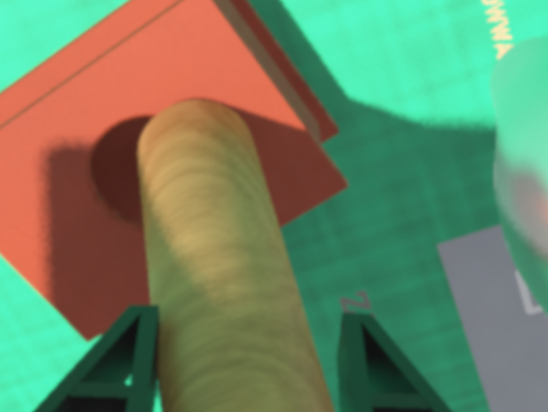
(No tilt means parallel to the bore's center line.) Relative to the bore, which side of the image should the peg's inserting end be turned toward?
Right
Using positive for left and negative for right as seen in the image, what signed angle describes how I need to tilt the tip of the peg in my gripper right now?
-7°
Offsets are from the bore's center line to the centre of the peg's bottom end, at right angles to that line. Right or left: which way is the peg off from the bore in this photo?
It's off to the right.
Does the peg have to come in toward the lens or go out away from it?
out
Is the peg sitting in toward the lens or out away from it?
in
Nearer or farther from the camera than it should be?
nearer
